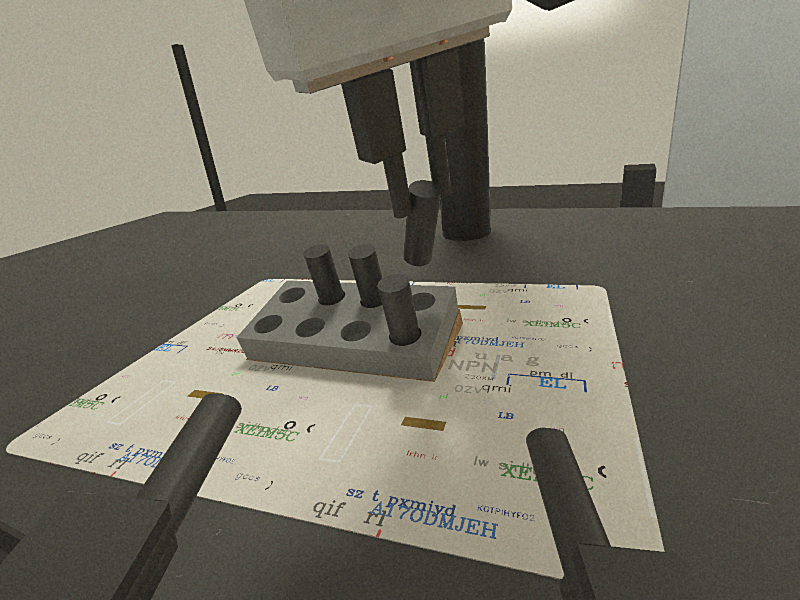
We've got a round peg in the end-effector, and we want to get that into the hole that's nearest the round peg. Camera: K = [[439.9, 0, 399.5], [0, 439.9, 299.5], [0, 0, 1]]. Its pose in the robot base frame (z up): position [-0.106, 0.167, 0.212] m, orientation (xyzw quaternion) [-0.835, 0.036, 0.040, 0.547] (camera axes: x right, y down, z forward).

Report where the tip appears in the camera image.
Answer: (417,256)
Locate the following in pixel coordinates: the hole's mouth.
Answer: (420,301)
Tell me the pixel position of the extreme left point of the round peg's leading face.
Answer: (403,257)
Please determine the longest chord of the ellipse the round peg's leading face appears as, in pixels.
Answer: 29 px
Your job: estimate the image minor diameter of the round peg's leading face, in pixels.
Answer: 18 px
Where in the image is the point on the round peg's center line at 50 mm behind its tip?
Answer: (424,192)
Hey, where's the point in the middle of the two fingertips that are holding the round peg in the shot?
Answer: (423,204)
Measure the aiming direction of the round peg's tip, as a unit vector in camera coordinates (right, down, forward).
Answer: [-0.06, 0.70, 0.71]
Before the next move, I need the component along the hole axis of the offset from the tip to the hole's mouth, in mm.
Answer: 35.7 mm
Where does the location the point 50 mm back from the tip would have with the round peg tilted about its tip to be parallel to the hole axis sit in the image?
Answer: (404,186)
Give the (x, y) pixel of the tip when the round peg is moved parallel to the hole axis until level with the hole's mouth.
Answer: (425,299)
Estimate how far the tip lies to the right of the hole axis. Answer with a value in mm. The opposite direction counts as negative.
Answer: +3.7
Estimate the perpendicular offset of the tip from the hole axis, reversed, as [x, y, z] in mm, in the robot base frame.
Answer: [-3.7, -1.9, -0.7]
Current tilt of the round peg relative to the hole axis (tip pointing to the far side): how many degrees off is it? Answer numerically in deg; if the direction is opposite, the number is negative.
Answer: +10.8
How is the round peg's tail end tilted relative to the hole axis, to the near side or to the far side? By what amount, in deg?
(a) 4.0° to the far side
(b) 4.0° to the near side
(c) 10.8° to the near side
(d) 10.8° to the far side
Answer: c
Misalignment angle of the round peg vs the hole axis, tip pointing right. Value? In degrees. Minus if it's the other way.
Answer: -12.8
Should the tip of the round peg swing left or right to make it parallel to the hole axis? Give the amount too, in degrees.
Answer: Right, 12.8°
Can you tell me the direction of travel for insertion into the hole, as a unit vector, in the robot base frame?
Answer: [0.08, 0.21, -0.98]
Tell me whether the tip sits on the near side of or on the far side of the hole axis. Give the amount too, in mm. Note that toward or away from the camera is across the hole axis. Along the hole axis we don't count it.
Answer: Far side, 1.9 mm
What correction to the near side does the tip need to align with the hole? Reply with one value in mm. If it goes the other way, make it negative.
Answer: +1.9
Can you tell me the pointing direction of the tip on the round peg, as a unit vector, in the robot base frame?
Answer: [-0.15, 0.37, -0.92]
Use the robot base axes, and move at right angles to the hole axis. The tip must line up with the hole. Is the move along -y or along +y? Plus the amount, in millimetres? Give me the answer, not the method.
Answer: -y, 1.9 mm
